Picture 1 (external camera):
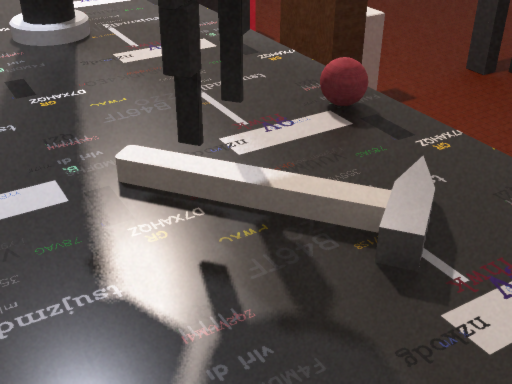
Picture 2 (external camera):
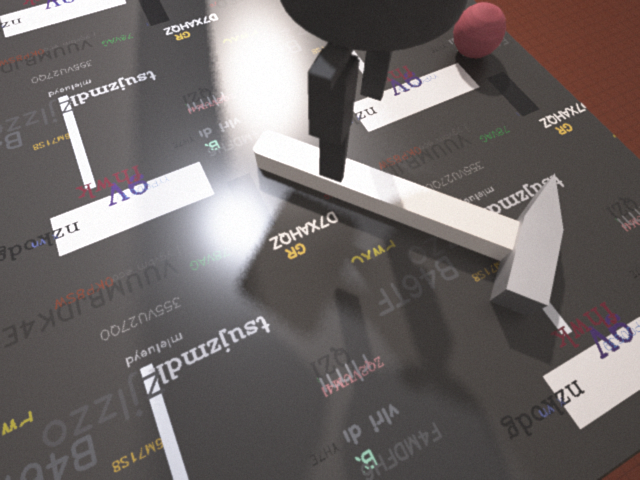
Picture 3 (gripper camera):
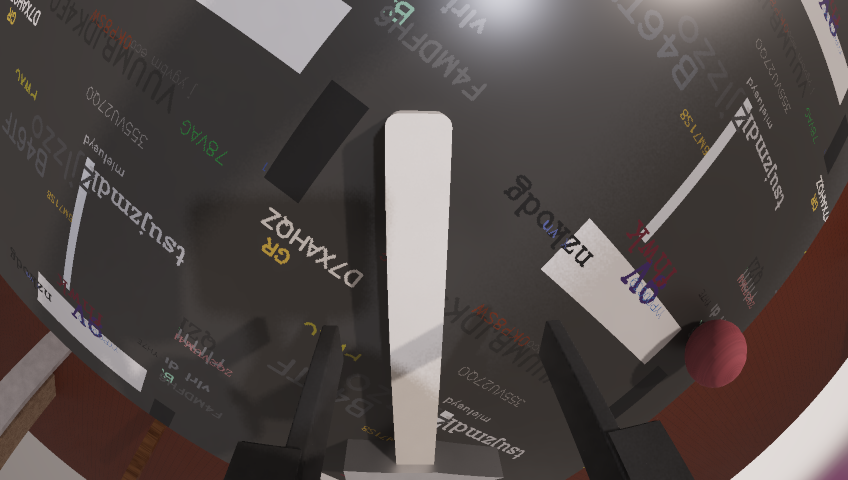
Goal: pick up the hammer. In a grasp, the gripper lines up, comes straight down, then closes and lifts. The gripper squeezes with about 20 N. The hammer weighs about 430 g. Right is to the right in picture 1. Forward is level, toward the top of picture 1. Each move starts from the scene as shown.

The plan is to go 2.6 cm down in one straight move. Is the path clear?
Yes.

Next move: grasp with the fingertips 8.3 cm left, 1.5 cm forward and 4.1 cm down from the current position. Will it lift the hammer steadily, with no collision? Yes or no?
No

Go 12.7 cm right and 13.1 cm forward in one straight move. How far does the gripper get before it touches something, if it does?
All the way

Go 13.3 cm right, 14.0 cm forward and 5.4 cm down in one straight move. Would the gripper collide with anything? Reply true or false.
true

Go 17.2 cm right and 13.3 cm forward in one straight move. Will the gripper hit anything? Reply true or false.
false
